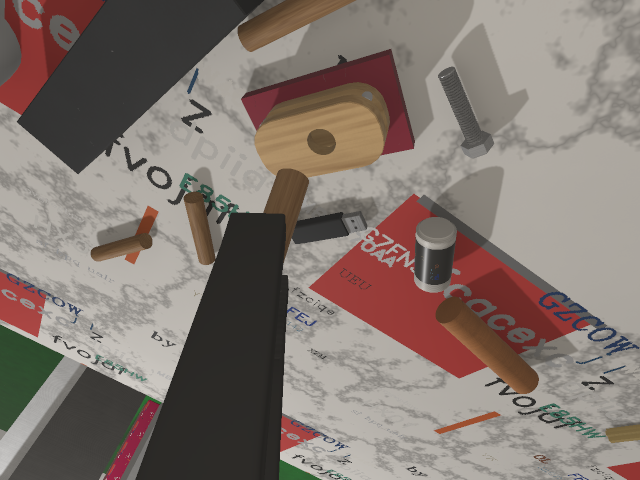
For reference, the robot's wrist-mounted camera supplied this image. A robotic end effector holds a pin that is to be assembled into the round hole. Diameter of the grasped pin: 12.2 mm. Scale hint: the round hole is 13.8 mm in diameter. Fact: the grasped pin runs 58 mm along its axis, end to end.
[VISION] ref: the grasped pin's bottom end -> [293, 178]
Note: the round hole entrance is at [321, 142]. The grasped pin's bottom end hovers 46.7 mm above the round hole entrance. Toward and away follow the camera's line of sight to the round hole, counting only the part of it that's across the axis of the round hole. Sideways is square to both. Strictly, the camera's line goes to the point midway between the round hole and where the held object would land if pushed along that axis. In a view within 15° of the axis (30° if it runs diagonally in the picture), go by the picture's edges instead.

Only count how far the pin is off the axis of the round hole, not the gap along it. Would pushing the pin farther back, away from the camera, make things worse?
No

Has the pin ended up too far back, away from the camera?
No

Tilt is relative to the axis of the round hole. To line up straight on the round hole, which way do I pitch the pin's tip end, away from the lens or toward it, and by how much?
Away from the lens, 20.2°
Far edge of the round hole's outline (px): [316, 153]
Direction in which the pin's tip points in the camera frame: [0.25, -0.88, 0.40]
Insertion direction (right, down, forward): [0.23, -0.67, 0.70]
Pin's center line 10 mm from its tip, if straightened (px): [285, 194]
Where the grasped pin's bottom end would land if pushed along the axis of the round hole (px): [322, 118]
